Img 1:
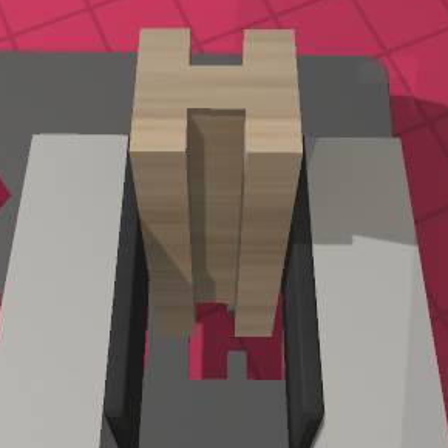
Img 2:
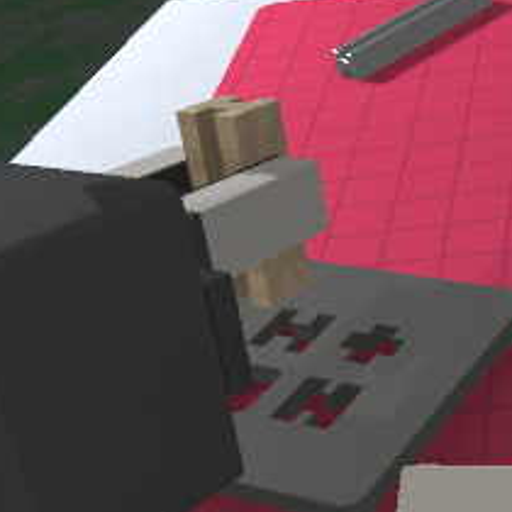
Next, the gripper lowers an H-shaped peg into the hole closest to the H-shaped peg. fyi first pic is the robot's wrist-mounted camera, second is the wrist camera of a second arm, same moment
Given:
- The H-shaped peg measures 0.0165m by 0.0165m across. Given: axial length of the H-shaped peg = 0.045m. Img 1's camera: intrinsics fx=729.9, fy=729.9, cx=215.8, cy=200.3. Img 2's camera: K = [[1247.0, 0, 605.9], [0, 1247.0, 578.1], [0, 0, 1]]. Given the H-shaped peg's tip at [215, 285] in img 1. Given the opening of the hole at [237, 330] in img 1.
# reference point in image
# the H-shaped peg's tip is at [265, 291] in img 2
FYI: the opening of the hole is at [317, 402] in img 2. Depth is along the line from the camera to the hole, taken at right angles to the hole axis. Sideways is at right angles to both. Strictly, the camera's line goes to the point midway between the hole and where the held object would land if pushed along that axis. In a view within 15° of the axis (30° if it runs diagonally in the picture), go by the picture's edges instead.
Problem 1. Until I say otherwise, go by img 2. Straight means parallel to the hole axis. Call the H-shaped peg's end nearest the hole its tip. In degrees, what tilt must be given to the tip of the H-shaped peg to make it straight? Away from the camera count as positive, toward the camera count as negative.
+9°
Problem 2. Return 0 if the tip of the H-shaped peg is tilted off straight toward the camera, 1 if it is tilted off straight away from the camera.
0
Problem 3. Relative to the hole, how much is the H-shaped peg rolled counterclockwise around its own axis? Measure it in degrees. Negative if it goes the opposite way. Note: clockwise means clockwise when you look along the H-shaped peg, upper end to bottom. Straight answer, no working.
0
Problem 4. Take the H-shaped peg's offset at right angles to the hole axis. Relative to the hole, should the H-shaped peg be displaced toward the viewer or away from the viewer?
Toward the viewer
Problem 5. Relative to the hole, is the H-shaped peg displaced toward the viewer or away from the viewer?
Away from the viewer
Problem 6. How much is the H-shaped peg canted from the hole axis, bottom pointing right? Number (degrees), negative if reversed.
-8
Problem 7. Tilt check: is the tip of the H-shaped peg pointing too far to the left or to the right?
left
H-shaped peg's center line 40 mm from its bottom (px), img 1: [216, 116]
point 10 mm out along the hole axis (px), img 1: [239, 319]
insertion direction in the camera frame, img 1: [-0.01, 0.36, 0.93]
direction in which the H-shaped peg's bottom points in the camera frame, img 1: [0.00, 0.55, 0.84]
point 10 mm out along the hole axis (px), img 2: [306, 371]
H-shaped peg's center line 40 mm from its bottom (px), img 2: [231, 126]
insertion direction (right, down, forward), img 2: [0.12, 0.70, 0.70]
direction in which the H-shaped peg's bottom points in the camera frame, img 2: [0.04, 0.83, 0.55]
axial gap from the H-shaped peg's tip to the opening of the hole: 33 mm
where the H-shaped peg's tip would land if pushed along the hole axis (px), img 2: [304, 398]
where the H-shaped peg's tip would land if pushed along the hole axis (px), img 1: [213, 328]
